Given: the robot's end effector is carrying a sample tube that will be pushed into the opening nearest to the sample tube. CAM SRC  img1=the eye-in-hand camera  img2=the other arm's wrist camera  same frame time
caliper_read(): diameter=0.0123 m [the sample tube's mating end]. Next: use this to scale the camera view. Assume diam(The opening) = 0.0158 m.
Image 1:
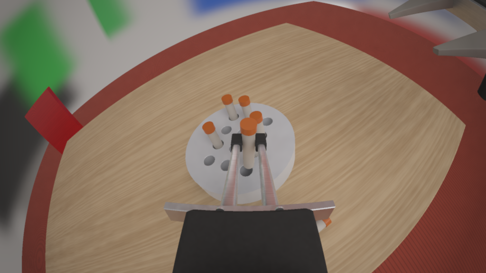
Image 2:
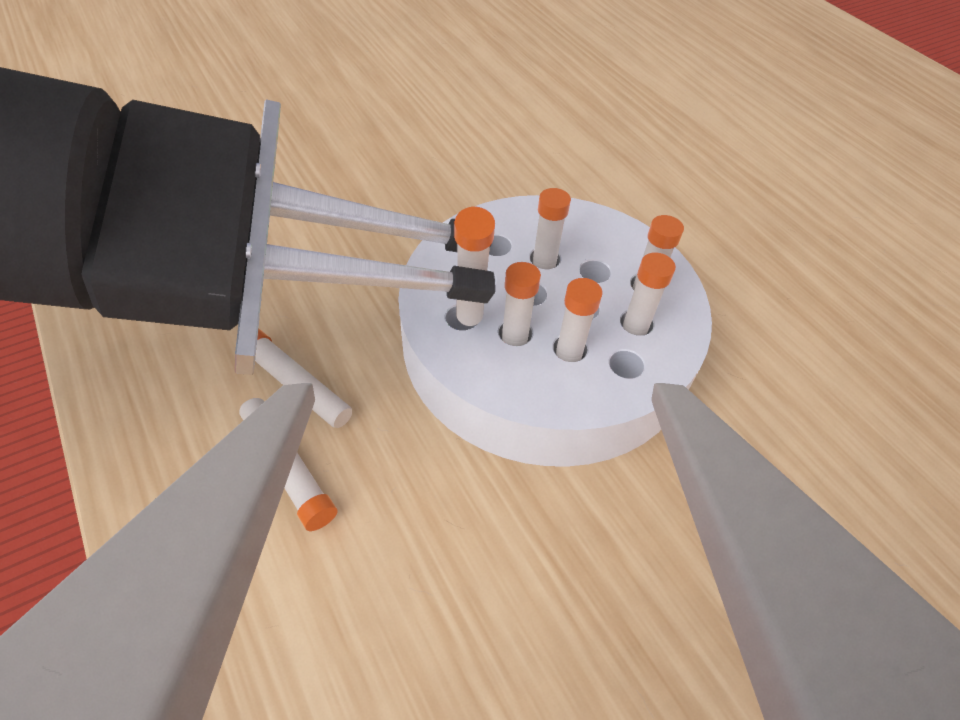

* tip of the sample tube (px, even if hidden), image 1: (248, 164)
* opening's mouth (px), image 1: (245, 170)
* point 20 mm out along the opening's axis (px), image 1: (241, 161)
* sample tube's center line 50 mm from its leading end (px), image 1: (248, 137)
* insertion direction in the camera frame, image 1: [0.23, 0.62, 0.75]
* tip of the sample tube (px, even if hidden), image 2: (469, 315)
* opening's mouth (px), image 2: (462, 316)
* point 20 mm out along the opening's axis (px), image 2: (462, 287)
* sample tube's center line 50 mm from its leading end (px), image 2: (473, 252)
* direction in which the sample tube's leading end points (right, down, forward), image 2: [-0.05, 0.42, 0.91]
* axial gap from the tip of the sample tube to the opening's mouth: 6.7 mm
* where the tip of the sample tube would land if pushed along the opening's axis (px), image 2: (469, 324)
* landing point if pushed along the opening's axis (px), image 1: (249, 167)
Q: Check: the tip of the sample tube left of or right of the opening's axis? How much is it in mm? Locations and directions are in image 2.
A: right, 3.5 mm
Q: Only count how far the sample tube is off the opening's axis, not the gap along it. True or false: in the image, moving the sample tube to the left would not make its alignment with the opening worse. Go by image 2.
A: True
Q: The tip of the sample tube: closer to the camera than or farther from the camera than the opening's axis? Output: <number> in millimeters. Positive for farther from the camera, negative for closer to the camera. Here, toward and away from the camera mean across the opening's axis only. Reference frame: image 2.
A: -4.5
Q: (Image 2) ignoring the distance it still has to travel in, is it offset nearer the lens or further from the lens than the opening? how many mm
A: nearer the lens, 4.5 mm
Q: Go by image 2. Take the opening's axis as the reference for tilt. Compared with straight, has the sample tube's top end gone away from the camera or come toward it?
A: Toward
